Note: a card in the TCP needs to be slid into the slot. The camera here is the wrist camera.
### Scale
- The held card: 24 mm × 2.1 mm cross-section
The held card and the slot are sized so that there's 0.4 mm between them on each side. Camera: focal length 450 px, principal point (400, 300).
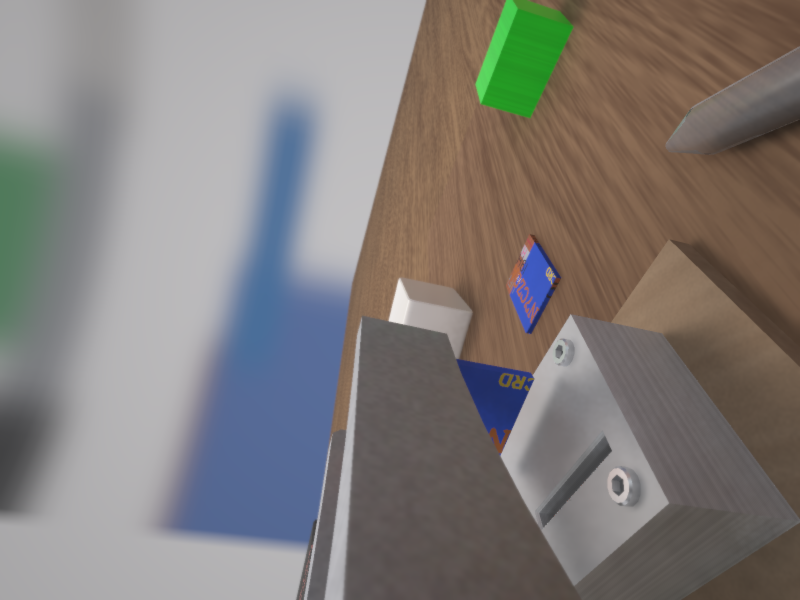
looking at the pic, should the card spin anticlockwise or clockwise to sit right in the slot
clockwise
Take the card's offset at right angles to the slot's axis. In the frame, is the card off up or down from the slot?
up
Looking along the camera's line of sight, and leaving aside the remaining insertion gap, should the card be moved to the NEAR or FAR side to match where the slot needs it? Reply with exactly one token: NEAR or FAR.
NEAR
